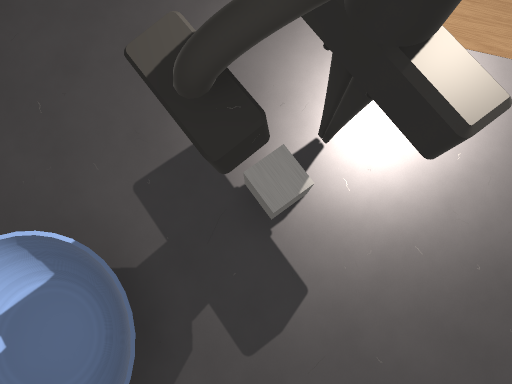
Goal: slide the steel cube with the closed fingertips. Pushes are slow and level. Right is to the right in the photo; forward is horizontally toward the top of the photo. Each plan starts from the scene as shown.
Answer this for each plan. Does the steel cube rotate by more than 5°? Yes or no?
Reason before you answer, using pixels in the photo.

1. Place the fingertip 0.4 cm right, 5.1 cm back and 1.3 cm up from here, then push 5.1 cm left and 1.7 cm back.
Center of mass: (277, 183)
Path: (334, 195) to (267, 216)
Looking along the push, its line passes 2.2 cm left of the center of mass.
Pushing on the left turns it clockwise.
Answer: Yes

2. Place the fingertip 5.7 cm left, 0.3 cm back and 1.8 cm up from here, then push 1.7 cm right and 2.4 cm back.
Center of mass: (277, 183)
Path: (255, 133) to (277, 163)
Looking along the push, its line passes 0.9 cm left of the center of mass.
Pushing on the left turns it clockwise.
Answer: Yes
